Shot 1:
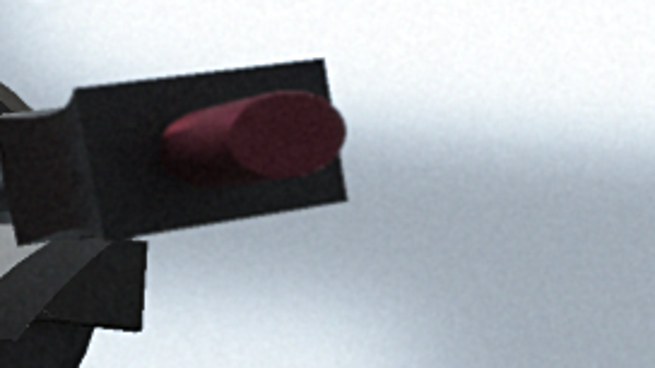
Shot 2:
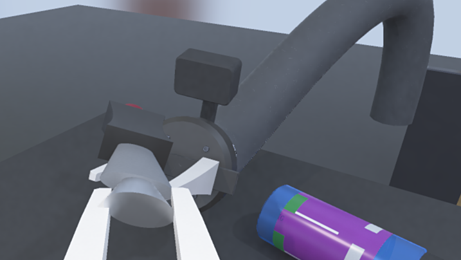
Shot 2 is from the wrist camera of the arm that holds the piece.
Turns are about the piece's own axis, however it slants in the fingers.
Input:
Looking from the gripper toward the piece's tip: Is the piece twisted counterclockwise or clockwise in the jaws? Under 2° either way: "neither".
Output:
Clockwise
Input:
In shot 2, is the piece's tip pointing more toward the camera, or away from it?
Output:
Away
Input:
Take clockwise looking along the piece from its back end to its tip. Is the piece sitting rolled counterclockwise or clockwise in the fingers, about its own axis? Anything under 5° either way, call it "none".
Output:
Clockwise
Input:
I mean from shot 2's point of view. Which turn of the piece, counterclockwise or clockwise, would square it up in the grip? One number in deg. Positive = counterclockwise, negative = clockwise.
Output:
+16.9
